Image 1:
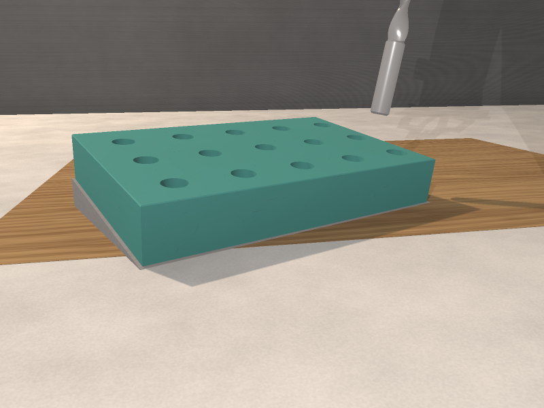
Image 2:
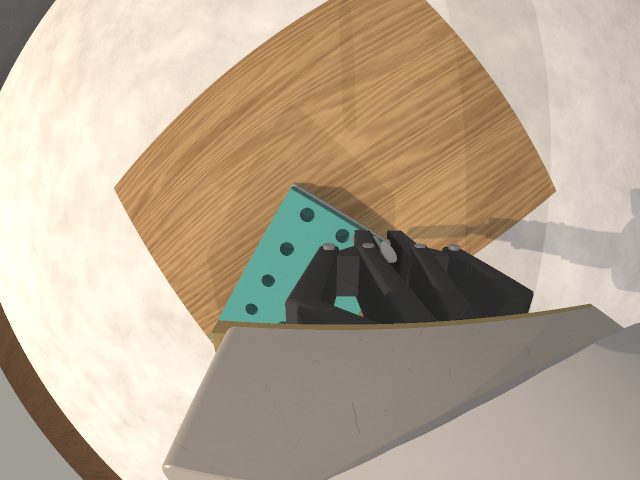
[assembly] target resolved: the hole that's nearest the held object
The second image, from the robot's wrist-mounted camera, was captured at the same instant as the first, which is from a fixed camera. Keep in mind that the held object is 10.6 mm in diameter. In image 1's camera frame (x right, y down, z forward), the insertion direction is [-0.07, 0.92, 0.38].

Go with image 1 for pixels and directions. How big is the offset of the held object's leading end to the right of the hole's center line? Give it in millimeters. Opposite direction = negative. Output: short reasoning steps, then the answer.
Leading end at [379, 114], hole at [356, 137]
Gap along the axis ≈ 15.1 mm
Pushed straight in, it lands at [375, 140]
Its miss has a component of 18.8 px to the right
Scale that way ≈ 1.74 px/mm
Offset = 18.8 / 1.74 = 10.8 mm
=> 10.8
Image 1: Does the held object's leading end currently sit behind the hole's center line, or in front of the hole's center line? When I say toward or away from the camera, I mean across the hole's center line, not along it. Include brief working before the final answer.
Image 1: leading end at [379, 114], hole at [356, 137]
Image 2: leading end at [358, 239], hole at [342, 235]
Let g be the gap along the axis, d the offset away from image 1's camera, and s the offset to the right in image 1
s ≈ 10.8 mm
In image 1 it looks 14.3 mm out along the axis: 0.97 g + 0.23 d = 14.3
In image 2 it looks 5.3 mm out along the axis: 0.25 g - 0.97 d + 0.03 s = 5.3
Solving: g = 15.0 mm, d = -1.3 mm
=> in front
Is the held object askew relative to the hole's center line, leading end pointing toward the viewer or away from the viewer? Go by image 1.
toward
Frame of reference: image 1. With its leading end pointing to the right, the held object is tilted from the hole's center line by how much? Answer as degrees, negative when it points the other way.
-4
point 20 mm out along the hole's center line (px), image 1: [361, 103]
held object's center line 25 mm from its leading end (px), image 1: [389, 69]
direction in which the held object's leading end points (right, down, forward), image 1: [-0.18, 0.96, 0.22]
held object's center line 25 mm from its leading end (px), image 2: [364, 241]
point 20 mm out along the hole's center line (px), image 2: [344, 242]
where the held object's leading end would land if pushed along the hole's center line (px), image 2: [356, 234]
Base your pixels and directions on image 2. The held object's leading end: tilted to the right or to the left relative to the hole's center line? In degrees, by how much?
2 degrees left
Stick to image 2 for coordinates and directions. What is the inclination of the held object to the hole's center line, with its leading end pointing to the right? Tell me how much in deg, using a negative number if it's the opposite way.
-2
